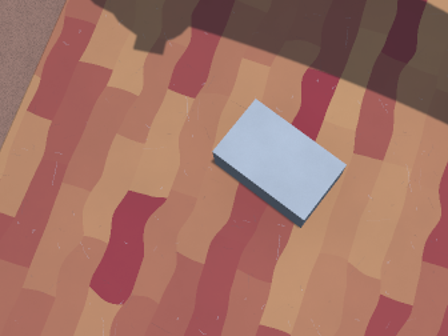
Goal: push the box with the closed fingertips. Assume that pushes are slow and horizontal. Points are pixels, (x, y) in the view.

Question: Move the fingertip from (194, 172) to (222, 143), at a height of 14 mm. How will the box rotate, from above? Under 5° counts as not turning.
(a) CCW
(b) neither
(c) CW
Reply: c
